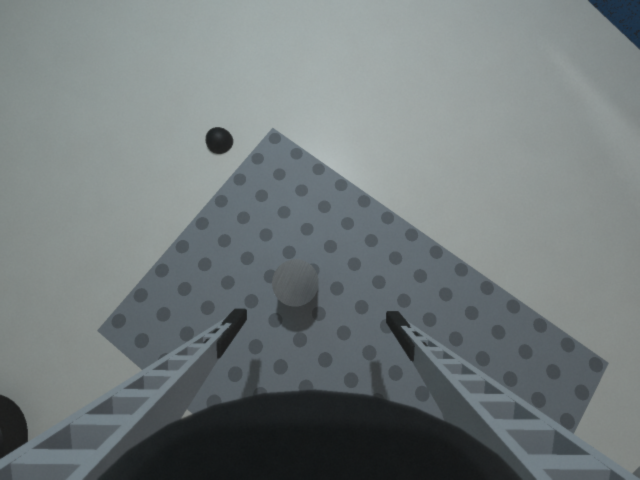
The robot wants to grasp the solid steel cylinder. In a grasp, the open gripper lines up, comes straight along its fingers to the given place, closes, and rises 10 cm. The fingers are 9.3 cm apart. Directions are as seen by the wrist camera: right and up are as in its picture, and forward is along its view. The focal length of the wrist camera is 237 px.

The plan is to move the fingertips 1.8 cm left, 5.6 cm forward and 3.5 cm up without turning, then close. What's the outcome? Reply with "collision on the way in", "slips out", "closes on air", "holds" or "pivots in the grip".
slips out

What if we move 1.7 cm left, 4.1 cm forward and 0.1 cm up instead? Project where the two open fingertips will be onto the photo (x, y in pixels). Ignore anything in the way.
(241, 297) and (351, 299)

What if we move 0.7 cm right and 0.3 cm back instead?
(256, 315) and (397, 318)
